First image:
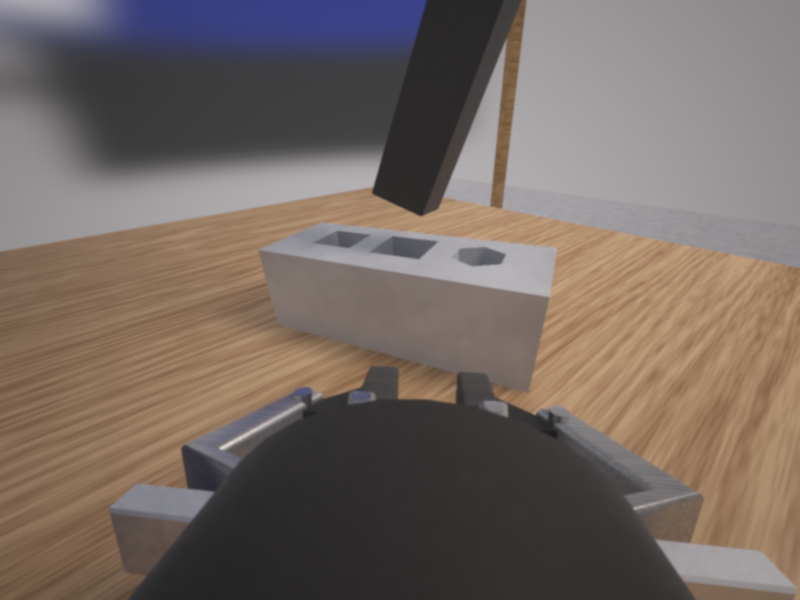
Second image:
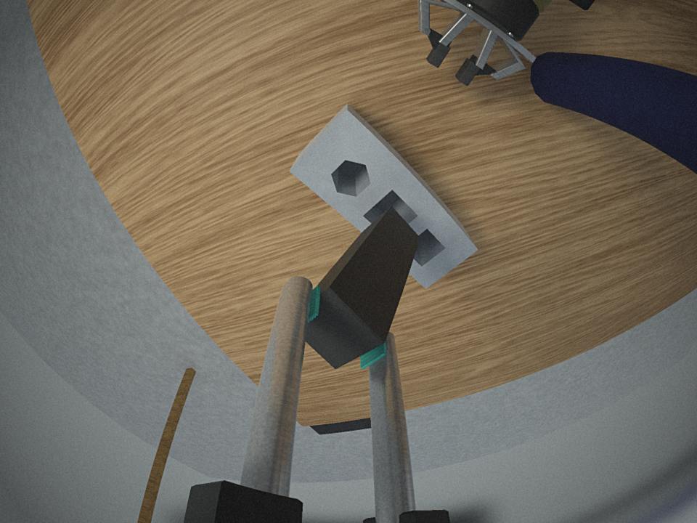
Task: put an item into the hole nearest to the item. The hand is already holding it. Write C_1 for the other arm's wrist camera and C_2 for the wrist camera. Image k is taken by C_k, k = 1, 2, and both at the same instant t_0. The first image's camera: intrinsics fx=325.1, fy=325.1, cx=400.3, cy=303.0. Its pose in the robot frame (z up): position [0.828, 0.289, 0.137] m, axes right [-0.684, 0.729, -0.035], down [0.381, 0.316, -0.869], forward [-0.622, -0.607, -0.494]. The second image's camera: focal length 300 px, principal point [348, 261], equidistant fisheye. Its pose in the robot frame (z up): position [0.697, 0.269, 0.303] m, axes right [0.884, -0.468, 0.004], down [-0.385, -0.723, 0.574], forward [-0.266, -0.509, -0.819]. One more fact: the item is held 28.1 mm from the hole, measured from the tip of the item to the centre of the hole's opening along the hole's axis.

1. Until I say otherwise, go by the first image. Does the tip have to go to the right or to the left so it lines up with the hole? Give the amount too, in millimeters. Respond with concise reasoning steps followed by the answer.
Tip at [406, 202], hole at [404, 246]
Gap along the axis ≈ 28.1 mm
Pushed straight in, it lands at [407, 244]
Its miss has a component of 2.9 px to the right
Scale that way ≈ 1.47 px/mm
Offset = 2.9 / 1.47 = 2.0 mm
So: 2.0 mm left
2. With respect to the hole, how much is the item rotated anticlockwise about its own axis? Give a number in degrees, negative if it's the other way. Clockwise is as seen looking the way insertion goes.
2
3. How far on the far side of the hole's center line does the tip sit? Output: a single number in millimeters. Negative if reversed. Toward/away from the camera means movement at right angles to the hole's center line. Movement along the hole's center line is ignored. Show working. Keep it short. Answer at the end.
The first image: tip at [406, 202], hole at [404, 246]
The second image: tip at [390, 234], hole at [390, 215]
Let g be the gap along the axis, d the offset away from the first image's camera, and s the offset to the right in the first image
s ≈ 1.9 mm
In the first image it looks 27.8 mm out along the axis: 0.94 g + 0.34 d = 27.8
In the second image it looks -4.1 mm across the axis (right is positive): -0.61 d - 0.79 s = -4.1
Solving: g = 28.0 mm, d = 4.3 mm
So: 4.3
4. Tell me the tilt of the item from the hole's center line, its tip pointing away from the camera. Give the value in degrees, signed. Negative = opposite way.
1
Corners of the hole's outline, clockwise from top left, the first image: [368, 252], [392, 235], [438, 241], [419, 259]
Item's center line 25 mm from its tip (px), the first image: [420, 162]
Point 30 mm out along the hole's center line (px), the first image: [403, 201]
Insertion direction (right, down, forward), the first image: [0.03, 0.87, 0.49]
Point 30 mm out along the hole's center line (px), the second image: [395, 232]
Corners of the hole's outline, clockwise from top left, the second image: [362, 215], [392, 189], [418, 215], [389, 239]
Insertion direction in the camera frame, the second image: [0.00, -0.57, 0.82]
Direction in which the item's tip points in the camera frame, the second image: [0.33, -0.42, 0.85]
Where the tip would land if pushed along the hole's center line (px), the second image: [387, 218]
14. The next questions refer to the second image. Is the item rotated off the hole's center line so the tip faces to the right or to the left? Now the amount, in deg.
16° right
